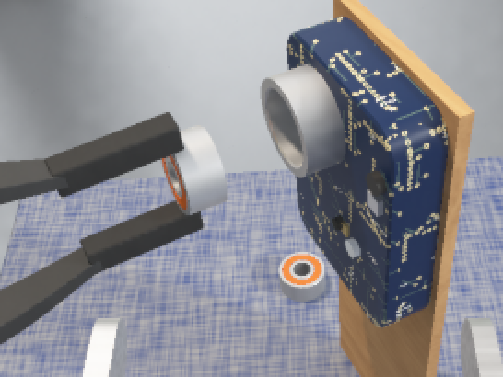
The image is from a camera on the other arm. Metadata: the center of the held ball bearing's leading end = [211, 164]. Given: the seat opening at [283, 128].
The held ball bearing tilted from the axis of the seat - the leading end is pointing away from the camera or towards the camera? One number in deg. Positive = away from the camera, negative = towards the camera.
1.9
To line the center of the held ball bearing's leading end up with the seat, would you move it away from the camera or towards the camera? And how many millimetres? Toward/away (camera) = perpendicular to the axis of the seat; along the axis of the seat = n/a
Away, 3 mm
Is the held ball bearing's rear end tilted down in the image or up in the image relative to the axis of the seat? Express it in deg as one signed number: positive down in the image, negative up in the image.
-1.9
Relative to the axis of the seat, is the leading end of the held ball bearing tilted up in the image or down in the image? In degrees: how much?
Down, 1.9 deg
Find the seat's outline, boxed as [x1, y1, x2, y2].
[265, 89, 302, 166]
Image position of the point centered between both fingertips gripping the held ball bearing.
[187, 173]
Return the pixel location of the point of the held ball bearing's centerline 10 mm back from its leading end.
[181, 174]
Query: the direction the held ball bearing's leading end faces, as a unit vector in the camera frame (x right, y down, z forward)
[0.89, -0.34, 0.30]
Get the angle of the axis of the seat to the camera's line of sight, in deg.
72.8 deg
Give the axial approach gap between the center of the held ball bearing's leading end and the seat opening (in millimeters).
27 mm
